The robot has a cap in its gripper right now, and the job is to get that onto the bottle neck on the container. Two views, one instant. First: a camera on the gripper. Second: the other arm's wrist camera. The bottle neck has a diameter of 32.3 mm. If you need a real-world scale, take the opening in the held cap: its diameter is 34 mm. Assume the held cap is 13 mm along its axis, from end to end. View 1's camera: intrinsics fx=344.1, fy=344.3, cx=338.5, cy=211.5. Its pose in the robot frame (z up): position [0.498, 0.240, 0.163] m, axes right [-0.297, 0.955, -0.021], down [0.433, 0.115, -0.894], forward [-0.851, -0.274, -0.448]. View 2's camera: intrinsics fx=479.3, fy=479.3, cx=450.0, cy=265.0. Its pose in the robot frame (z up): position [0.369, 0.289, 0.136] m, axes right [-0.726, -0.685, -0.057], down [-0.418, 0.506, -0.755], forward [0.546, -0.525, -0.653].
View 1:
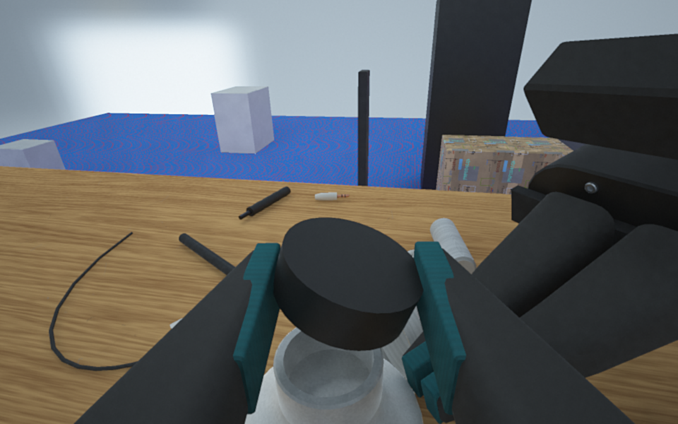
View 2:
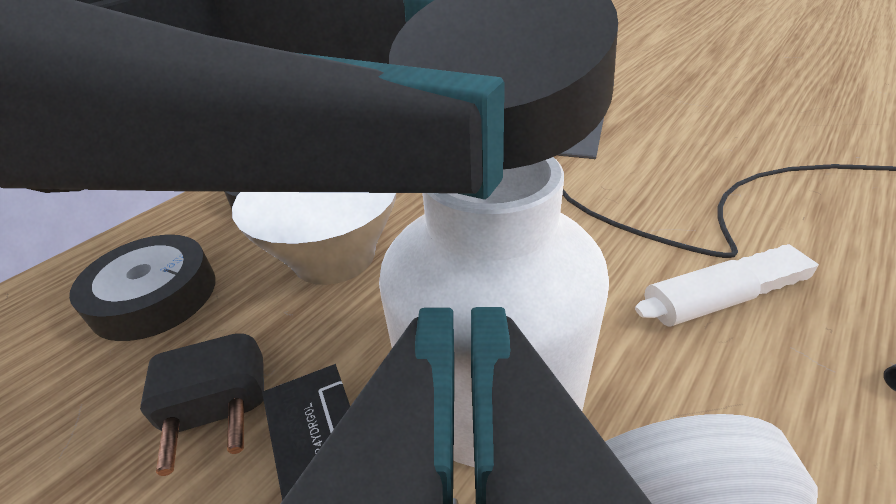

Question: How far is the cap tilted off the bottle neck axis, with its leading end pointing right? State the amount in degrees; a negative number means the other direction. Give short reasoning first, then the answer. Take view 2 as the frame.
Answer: Leading end at (506, 96)
10 mm back along its center line: (499, 49)
If it were straight, that would be at (507, 41)
The difference has a component of 8.0 px left
At about 5.71 px/mm, that's 8.0 / 5.71 = 1.4 mm
Its upper end leans asin(1.4 / 10) = 8° that way, so its leading end points right
Answer: +8
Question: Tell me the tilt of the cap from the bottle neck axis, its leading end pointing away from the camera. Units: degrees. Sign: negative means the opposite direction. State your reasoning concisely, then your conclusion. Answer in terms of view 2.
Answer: If it were straight, the cap would be seen about 68° from end-on
It's seen about 53° from end-on
Its upper end leans 68 - 53 = 15° closer to the camera, so its leading end points farther from the camera
Answer: +15
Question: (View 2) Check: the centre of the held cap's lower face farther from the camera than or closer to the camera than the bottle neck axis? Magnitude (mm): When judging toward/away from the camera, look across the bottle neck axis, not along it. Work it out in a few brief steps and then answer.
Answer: View 2: leading end at (506, 96), bottle neck at (491, 170)
View 1: leading end at (340, 293), bottle neck at (328, 355)
Let g be the gap along the axis, d the offset away from view 2's camera, and s the offset to the right in view 2
s ≈ 3.0 mm
In view 2 it looks 13.9 mm out along the axis: 0.87 g + 0.5 d - 0.01 s = 13.9
In view 1 it looks 4.3 mm across the axis (right is positive): -0.95 d - 0.3 s = 4.3
Solving: g = 19.2 mm, d = -5.5 mm
Answer: closer, 5.5 mm
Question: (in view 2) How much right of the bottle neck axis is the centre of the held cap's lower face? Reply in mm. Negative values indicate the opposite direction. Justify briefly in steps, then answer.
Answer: Leading end at (506, 96), bottle neck at (491, 170)
Gap along the axis ≈ 19.2 mm
Pushed straight on, it lands at (504, 183)
Its miss has a component of 13.4 px right
Scale that way ≈ 4.52 px/mm
Offset = 13.4 / 4.52 = 3.0 mm
Answer: +3.0
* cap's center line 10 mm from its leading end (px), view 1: (351, 265)
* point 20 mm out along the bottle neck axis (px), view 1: (326, 302)
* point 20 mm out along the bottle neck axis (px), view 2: (491, 82)
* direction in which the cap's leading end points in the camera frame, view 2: [0.22, 0.54, 0.81]
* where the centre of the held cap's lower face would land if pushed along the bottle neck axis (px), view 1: (342, 342)
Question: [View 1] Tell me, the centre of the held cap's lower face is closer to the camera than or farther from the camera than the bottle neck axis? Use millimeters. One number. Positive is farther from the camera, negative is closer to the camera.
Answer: +4.6
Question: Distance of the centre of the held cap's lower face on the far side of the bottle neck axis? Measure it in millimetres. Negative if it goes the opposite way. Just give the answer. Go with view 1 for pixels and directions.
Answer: +4.6
